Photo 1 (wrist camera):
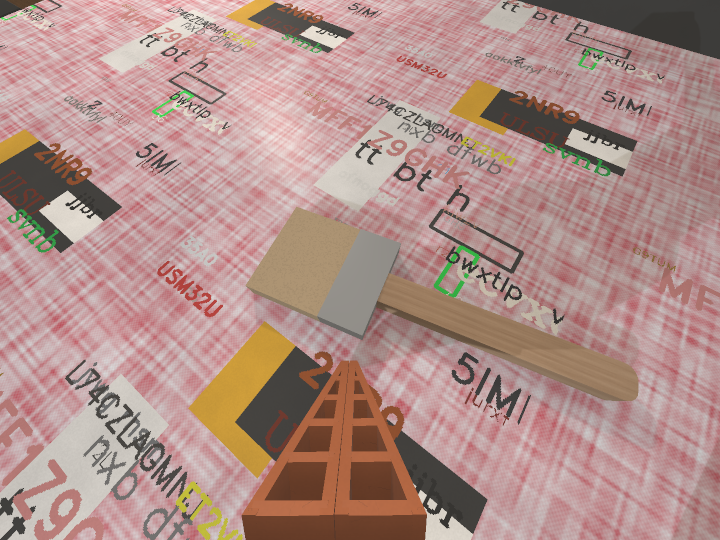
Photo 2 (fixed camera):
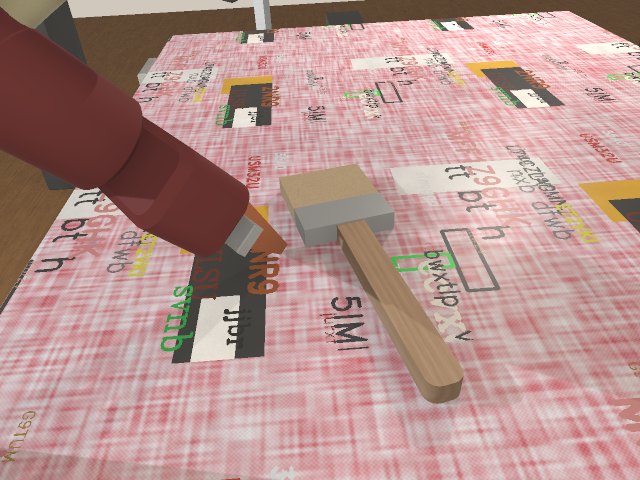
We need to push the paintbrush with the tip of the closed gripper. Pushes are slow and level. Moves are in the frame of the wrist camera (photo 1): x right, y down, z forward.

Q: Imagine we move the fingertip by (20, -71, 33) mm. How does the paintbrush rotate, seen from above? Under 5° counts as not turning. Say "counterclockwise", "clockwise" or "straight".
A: clockwise

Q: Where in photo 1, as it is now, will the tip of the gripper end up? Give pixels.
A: (383, 236)

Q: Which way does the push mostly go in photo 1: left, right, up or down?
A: up

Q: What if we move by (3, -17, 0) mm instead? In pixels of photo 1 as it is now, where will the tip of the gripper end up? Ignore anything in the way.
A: (355, 333)

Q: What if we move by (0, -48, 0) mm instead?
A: (349, 273)
